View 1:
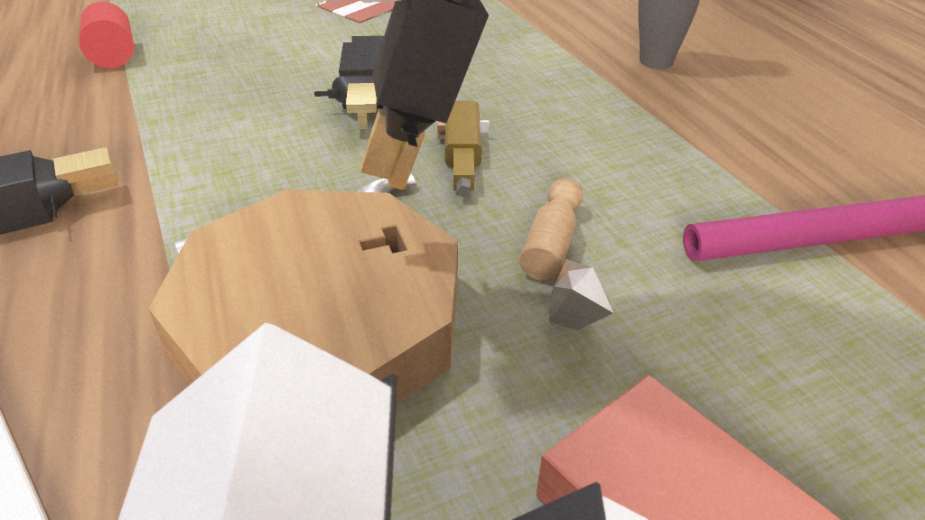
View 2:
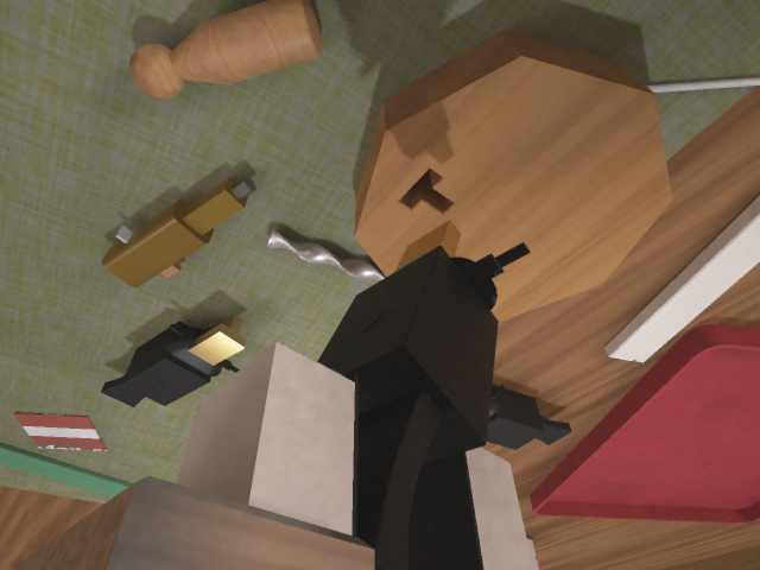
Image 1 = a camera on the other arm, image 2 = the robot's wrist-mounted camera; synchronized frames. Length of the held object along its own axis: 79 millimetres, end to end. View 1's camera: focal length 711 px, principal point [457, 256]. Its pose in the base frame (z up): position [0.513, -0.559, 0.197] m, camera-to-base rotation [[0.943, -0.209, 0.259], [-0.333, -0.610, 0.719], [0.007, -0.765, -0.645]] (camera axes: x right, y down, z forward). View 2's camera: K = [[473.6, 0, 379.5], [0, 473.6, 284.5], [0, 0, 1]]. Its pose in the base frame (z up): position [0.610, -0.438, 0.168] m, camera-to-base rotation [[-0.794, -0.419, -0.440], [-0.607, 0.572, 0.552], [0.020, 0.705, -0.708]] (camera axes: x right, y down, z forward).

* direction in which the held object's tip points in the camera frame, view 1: [-0.35, 0.78, 0.51]
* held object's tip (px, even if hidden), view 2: [444, 252]
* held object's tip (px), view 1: [381, 174]
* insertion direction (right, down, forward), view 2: [-0.02, -0.71, 0.71]
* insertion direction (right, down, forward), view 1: [-0.01, 0.76, 0.64]
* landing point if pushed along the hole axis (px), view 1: [386, 244]
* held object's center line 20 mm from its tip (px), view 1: [402, 113]

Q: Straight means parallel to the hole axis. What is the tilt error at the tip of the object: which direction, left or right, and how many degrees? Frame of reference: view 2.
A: Right, 13°

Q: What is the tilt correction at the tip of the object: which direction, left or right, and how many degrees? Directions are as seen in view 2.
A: Left, 13°
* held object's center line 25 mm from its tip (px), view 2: [425, 308]
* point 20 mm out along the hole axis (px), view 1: [377, 188]
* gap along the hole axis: 26 mm
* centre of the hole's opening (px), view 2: [431, 197]

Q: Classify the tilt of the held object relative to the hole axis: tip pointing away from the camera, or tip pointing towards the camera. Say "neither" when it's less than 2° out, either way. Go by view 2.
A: away

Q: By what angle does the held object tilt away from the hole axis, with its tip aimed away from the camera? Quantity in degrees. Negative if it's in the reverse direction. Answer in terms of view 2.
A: 17
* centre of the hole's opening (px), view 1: [381, 241]

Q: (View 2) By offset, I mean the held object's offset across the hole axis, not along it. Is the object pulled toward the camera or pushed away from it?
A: pulled

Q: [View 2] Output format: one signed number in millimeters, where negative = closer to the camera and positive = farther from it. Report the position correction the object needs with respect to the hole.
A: 2
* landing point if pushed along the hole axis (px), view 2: [433, 191]

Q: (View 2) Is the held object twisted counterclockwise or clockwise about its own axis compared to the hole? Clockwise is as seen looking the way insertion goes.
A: clockwise

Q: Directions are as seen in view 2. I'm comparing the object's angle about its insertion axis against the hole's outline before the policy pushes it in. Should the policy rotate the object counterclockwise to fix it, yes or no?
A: Yes.

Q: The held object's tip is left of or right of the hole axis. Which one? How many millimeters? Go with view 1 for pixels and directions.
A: 1 mm right
